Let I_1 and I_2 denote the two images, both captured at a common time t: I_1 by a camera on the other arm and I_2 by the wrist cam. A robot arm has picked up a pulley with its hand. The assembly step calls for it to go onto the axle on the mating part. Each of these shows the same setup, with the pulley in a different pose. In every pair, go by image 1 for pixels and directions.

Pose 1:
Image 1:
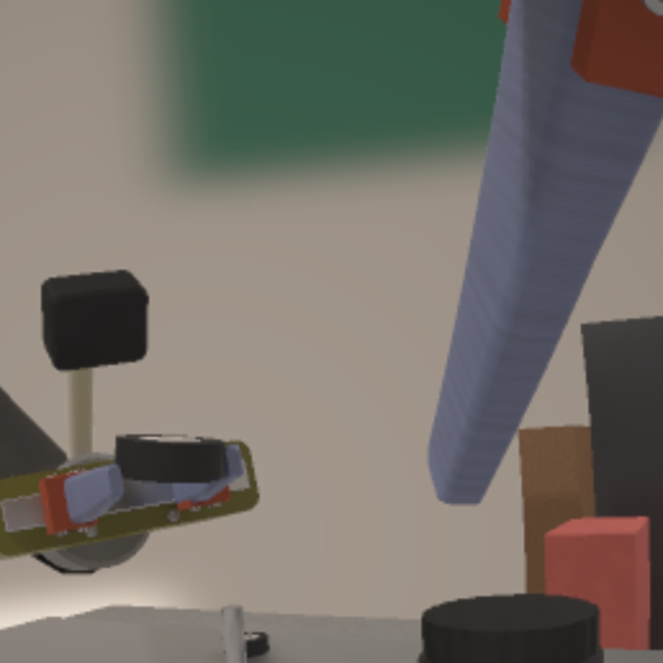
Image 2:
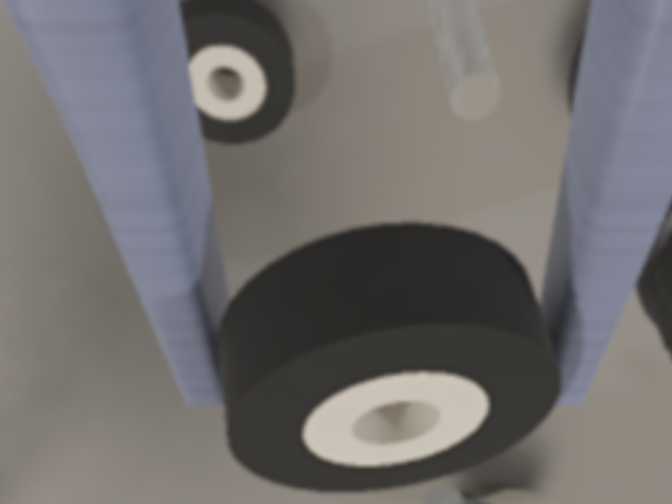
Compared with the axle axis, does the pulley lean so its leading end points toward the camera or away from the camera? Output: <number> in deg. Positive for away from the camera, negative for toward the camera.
6

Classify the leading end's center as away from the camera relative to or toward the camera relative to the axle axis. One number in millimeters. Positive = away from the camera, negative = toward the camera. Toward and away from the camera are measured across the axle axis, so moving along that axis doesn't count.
-4.9

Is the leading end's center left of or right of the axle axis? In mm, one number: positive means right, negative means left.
-16.7

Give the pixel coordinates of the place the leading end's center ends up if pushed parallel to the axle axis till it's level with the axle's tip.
(180, 614)

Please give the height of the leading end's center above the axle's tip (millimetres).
44.2 mm

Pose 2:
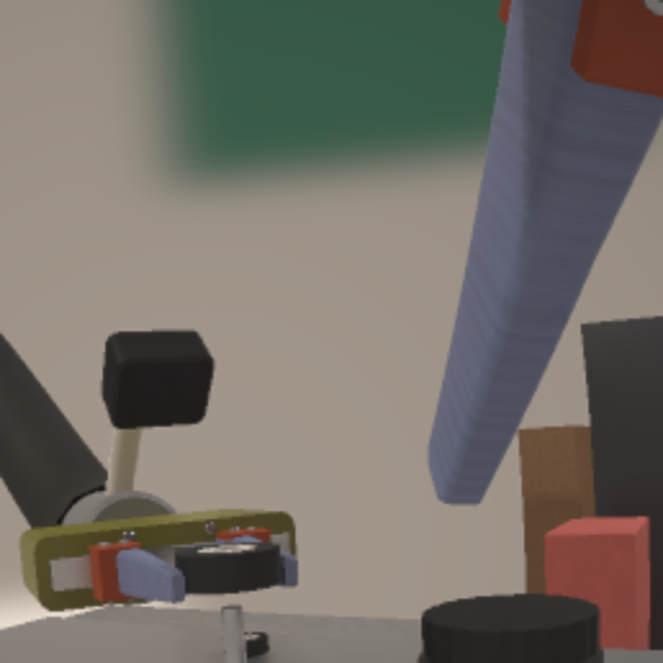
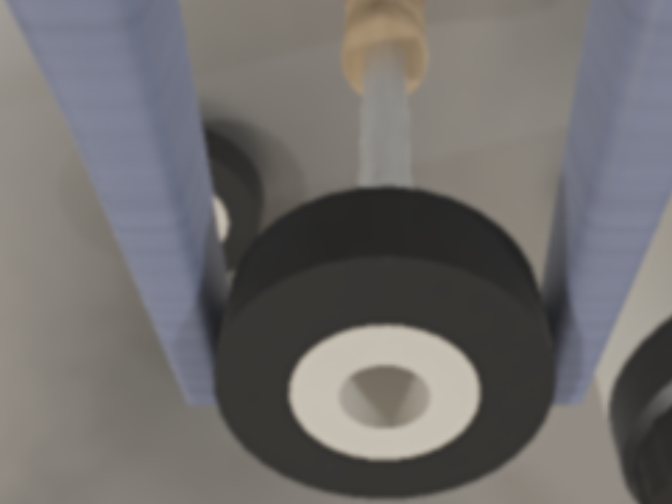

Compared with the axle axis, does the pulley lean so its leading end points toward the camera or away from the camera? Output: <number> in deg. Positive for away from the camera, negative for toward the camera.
0

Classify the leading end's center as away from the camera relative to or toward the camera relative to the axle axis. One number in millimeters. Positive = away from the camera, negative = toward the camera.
0.0

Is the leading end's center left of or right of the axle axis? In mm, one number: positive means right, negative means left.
0.0

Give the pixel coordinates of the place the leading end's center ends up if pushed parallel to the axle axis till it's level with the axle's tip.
(231, 607)

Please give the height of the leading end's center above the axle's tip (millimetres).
7.2 mm

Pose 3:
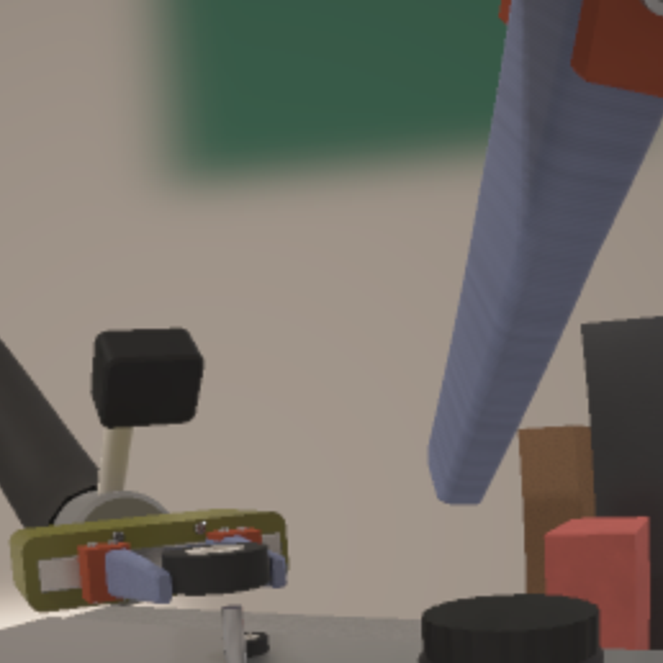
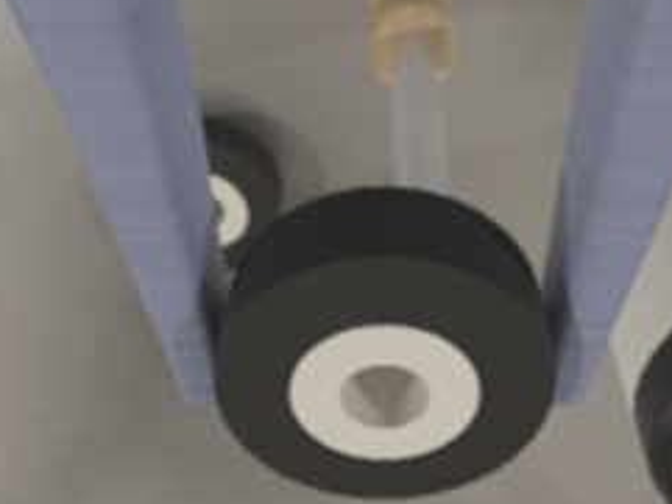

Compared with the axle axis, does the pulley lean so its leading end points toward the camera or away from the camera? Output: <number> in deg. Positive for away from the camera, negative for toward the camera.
0

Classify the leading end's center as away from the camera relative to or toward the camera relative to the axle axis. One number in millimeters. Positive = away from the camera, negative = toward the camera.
-3.0

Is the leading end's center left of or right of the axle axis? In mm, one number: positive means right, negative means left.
-4.0

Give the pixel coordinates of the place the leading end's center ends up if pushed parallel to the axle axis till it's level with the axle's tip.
(219, 609)

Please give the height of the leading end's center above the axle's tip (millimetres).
7.7 mm

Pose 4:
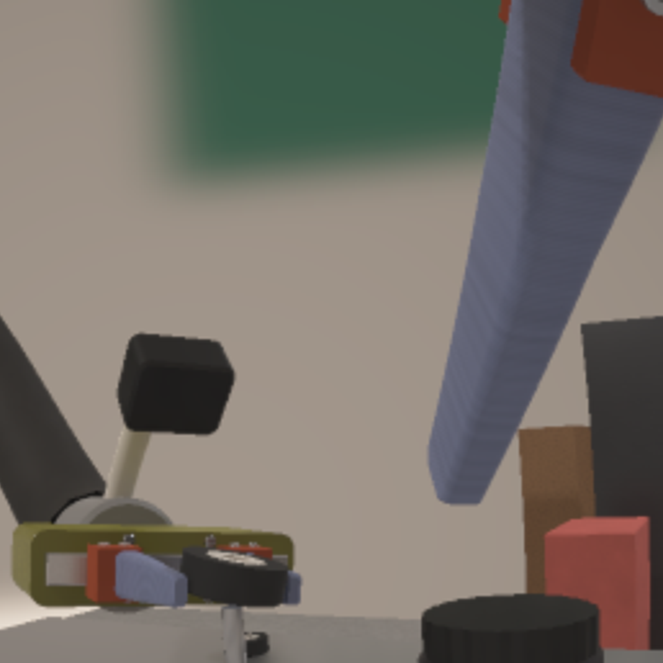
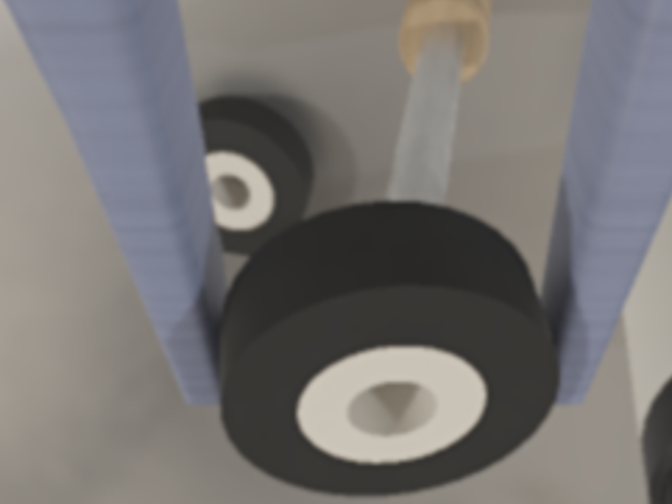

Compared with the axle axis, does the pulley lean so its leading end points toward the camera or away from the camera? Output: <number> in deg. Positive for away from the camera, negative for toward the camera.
1

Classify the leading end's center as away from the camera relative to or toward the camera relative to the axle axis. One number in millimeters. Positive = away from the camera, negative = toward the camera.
-4.6

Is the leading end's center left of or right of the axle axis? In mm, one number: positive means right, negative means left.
-0.3

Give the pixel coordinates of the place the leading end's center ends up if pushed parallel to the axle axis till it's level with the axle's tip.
(230, 609)

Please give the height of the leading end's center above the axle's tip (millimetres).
5.0 mm

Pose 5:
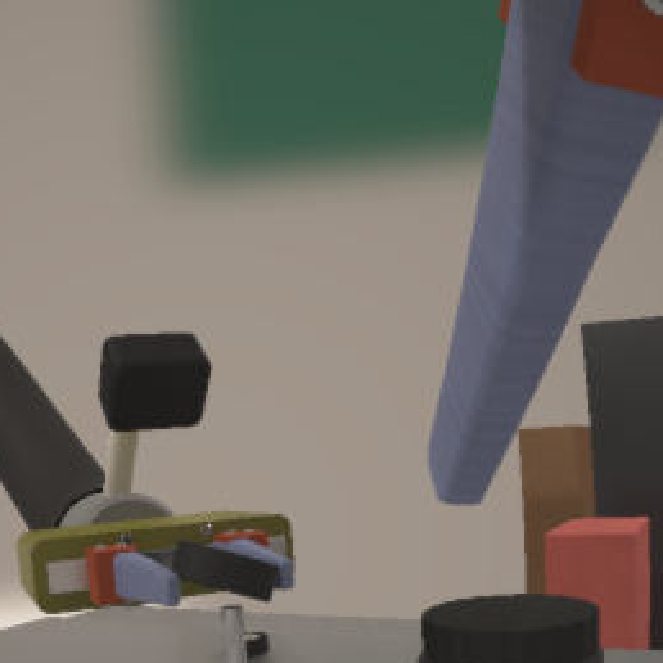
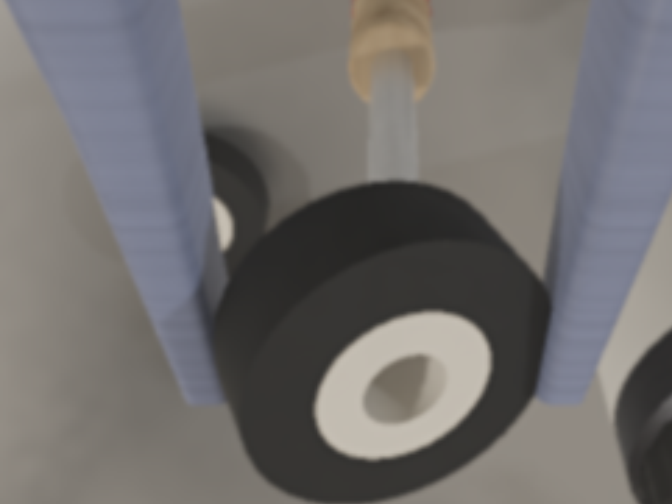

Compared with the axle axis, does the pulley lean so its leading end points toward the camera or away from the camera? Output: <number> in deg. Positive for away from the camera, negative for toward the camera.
-9

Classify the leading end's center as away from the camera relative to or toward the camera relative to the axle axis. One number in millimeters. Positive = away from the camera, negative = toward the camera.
-0.4

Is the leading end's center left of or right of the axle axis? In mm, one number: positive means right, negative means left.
-3.6

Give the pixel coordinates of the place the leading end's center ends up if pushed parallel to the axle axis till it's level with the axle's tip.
(220, 608)

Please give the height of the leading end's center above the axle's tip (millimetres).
6.2 mm

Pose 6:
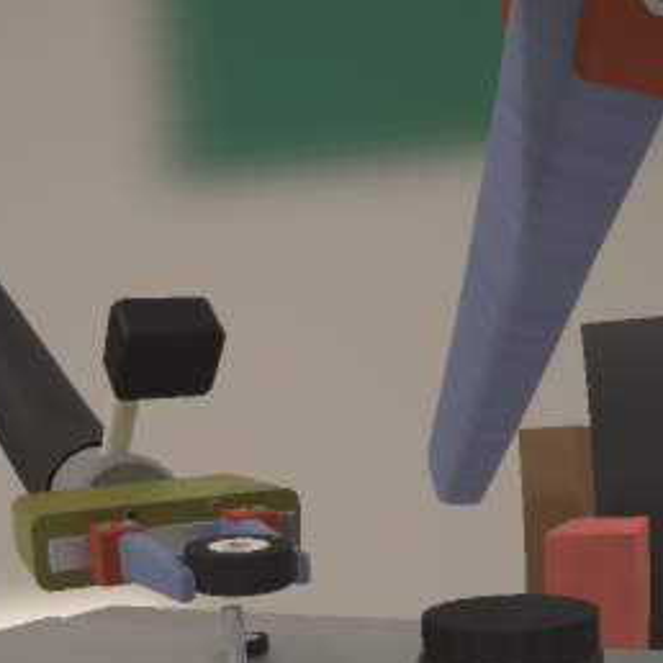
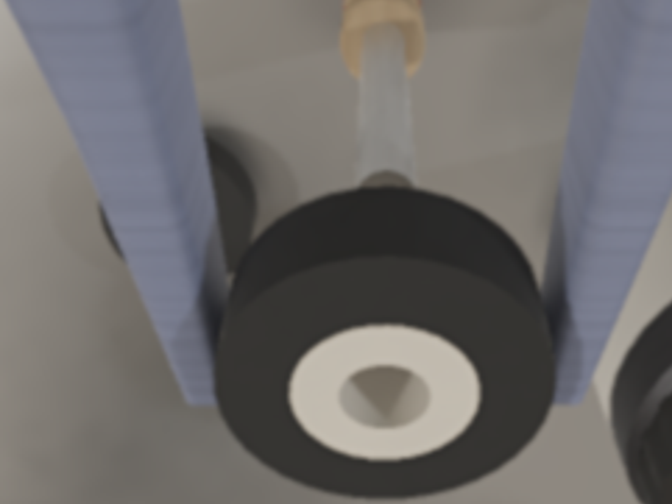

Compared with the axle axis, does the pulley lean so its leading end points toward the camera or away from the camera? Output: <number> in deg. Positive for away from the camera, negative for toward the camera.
6

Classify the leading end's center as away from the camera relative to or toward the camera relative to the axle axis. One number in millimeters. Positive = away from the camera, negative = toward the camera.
-9.2

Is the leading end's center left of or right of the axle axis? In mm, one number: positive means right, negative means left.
3.3

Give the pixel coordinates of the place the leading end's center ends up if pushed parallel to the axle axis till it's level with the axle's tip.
(242, 611)

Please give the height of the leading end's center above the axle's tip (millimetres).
9.3 mm
